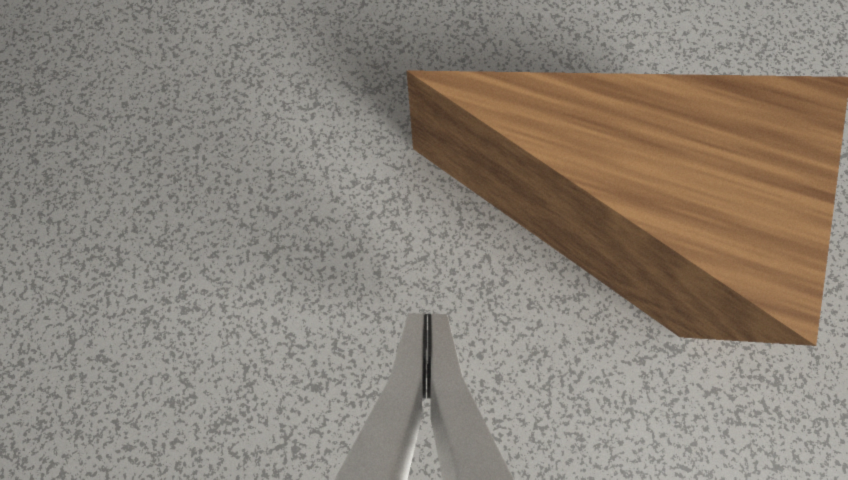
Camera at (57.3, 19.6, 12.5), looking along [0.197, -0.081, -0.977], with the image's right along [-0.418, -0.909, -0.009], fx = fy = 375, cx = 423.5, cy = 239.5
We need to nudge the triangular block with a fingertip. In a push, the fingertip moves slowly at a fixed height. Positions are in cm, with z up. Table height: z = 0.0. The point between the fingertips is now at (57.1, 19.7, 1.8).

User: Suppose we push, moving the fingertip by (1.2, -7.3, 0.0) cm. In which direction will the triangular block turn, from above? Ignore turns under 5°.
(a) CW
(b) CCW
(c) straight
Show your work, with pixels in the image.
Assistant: The push goes from (427, 332) to (632, 189).
In the image, it goes mostly right.
The center of mass is at (633, 187). Projected to the push's height, it's at (626, 191).
The push's line passes through the center of mass.
Pushing right, through the center of mass, slides it with almost no turn.
Answer: c
